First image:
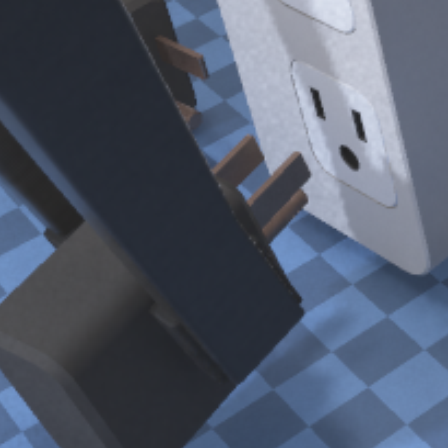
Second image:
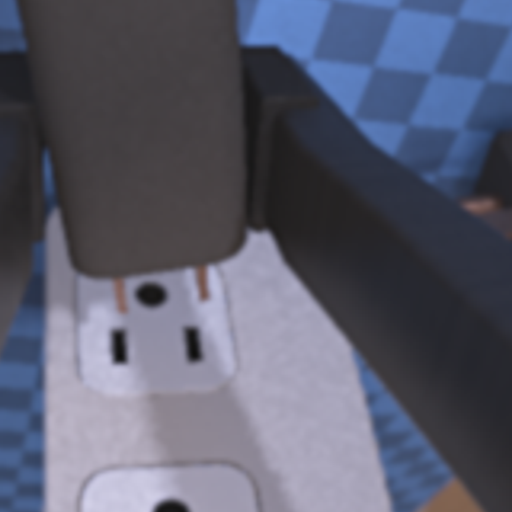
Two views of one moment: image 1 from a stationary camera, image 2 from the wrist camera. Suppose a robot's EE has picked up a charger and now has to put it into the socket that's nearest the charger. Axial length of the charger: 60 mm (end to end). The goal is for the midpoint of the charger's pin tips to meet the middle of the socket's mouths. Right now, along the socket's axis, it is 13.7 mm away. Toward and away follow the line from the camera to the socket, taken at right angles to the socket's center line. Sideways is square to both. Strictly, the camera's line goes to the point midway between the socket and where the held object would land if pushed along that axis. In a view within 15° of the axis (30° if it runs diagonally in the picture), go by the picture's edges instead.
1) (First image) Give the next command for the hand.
Swing the charger's rear end 11° toward the top of the picture, pivoting on its tip. Then guide it straight in.
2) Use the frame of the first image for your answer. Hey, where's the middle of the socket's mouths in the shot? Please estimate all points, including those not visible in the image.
(343, 135)
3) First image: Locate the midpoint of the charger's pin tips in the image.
(290, 172)
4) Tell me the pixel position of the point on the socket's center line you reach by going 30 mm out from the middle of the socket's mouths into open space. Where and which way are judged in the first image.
(220, 218)
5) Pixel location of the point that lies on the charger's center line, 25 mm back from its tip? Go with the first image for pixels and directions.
(200, 265)
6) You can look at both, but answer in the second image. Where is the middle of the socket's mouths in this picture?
(153, 321)
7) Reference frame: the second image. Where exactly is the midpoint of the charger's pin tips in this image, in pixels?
(158, 273)
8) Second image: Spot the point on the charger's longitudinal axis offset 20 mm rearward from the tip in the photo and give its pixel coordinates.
(146, 175)
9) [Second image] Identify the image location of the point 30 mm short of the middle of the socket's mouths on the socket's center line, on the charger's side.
(166, 203)
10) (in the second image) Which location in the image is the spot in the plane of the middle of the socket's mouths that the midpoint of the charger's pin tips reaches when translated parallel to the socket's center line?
(152, 321)
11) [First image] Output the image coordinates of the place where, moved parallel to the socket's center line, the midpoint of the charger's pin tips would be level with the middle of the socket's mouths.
(344, 135)
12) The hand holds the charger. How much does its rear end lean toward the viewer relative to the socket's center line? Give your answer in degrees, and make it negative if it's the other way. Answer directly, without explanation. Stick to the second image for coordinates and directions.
-7
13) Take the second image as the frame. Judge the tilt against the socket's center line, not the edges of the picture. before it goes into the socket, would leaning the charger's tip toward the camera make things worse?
yes
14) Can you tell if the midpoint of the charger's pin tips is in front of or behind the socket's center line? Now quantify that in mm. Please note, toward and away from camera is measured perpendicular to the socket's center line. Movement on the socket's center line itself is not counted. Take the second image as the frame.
0 mm
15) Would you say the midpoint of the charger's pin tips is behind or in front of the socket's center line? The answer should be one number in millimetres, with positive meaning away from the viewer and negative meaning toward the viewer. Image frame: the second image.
0
